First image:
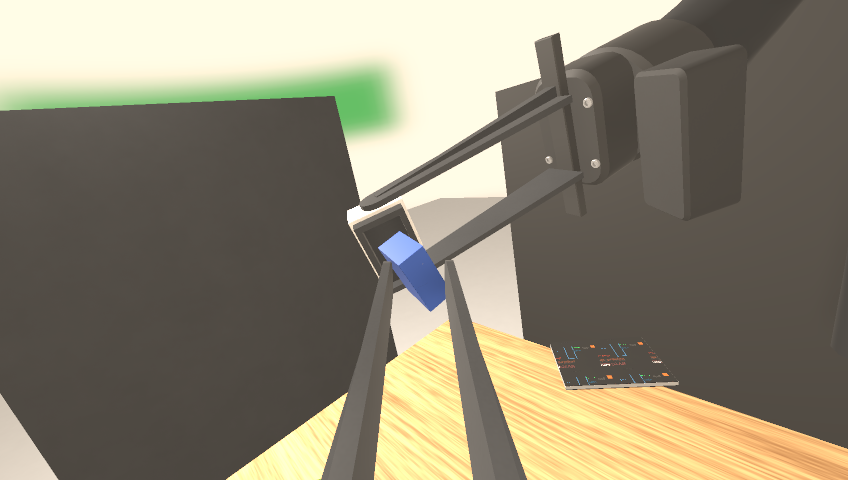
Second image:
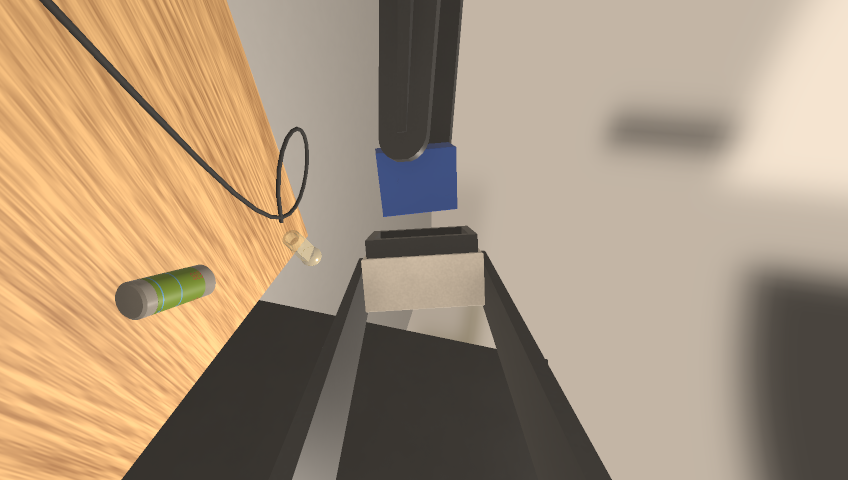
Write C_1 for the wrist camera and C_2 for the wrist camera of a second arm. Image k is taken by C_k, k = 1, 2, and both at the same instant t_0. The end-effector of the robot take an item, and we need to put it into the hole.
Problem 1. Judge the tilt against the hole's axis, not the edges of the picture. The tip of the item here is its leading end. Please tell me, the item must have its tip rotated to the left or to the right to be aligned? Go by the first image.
To the right.

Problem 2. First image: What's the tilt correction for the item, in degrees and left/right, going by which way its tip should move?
14.9° right

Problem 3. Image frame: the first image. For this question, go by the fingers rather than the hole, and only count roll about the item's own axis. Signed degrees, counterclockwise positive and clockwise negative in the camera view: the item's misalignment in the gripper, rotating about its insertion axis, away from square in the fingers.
29.5°

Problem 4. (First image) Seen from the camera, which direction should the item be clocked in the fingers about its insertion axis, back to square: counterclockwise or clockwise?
clockwise

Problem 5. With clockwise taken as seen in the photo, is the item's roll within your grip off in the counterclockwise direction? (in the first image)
Yes

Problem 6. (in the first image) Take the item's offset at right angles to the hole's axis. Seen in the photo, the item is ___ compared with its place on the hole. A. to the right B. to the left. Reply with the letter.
A

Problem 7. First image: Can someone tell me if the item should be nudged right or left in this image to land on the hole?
It should be nudged left.

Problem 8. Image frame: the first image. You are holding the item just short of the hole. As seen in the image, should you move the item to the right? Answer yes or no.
No

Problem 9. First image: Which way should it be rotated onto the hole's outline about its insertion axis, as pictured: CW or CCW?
CW

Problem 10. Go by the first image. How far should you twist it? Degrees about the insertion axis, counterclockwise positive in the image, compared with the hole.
-6.8
